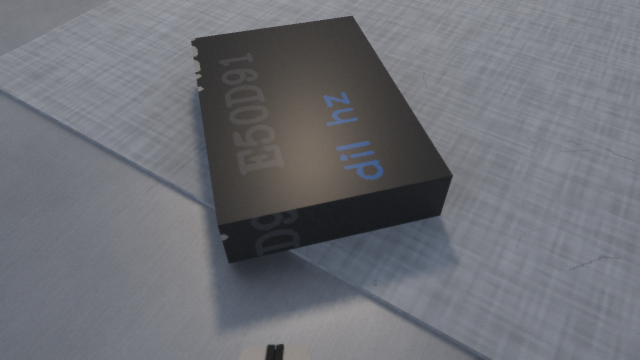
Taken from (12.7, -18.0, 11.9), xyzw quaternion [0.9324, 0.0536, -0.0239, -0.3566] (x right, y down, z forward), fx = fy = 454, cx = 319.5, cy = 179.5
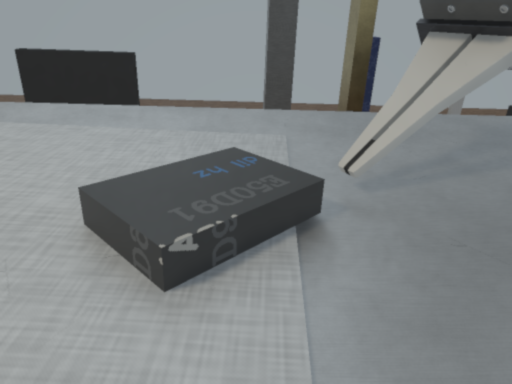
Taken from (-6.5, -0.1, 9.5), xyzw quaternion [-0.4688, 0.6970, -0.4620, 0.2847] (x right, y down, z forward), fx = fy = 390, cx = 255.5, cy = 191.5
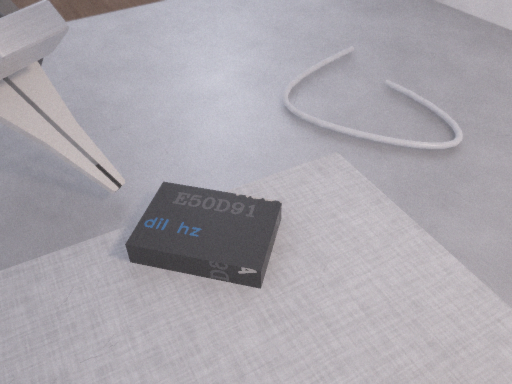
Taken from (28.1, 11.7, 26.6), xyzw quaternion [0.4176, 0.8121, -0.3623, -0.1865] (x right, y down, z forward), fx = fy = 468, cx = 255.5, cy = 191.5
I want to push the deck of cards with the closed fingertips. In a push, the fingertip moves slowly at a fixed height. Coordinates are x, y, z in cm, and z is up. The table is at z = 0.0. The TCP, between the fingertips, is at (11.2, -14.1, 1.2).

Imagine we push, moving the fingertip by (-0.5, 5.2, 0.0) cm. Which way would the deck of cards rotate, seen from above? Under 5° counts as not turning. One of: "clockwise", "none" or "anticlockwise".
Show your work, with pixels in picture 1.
The push goes from (276, 355) to (290, 186).
In picture 1, it goes mostly up.
The center of mass is at (301, 117). Projected to the push's height, it's at (301, 112).
The push's line passes through the center of mass.
Pushing up, through the center of mass, slides it with almost no turn.
Answer: none
